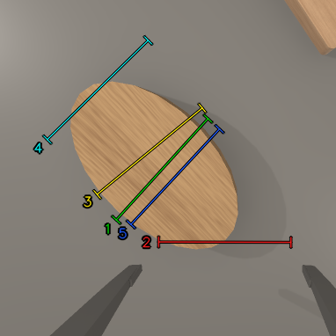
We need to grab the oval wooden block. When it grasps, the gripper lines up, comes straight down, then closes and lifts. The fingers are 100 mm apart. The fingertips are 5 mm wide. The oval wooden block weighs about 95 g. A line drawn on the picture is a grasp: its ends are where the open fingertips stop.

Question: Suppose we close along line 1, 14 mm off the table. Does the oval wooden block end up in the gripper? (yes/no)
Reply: yes
